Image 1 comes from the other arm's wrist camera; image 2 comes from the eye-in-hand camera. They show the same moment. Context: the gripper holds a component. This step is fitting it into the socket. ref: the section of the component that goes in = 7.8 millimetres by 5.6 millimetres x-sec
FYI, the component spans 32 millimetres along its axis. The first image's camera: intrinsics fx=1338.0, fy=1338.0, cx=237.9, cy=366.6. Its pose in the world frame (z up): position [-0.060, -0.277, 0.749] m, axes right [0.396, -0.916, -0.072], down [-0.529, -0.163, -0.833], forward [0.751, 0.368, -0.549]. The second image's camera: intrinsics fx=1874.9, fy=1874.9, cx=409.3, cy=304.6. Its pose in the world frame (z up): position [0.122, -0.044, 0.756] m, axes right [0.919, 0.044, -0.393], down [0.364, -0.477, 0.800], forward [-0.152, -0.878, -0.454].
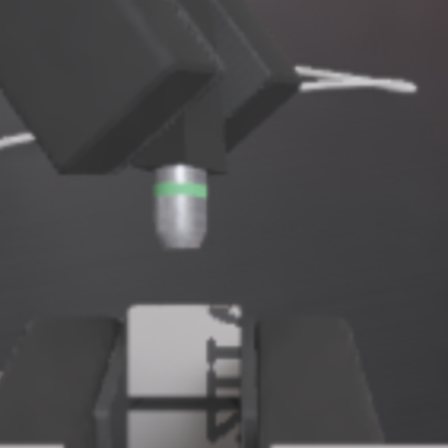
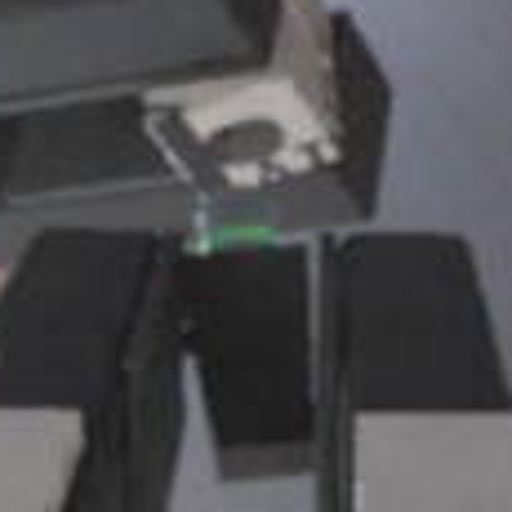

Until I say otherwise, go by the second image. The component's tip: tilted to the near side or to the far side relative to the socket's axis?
Far side

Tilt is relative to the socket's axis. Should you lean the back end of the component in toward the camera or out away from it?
away

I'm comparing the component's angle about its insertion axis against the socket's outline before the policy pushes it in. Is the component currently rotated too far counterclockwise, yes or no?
No.

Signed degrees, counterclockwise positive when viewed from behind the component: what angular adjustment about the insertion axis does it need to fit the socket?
+23.6

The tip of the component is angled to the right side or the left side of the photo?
It is angled to the left side.

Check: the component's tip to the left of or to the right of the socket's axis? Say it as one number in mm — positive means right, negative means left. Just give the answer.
-1.4

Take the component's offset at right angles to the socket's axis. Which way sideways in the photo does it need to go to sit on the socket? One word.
right
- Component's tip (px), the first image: [181, 248]
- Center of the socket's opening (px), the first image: [186, 305]
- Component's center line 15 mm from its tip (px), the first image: [179, 130]
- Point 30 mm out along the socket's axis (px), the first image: [186, 69]
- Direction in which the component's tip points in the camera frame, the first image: [0.01, 1.00, 0.02]
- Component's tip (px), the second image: [235, 197]
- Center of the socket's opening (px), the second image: [245, 142]
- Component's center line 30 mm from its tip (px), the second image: [264, 442]
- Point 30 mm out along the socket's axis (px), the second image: [261, 383]
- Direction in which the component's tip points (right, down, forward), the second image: [-0.15, -0.78, 0.61]
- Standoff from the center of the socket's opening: 7.3 mm
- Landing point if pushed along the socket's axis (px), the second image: [232, 142]
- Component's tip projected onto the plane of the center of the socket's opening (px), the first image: [181, 305]

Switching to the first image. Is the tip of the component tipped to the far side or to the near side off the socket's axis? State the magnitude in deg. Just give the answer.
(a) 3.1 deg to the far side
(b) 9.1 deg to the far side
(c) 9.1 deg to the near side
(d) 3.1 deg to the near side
d
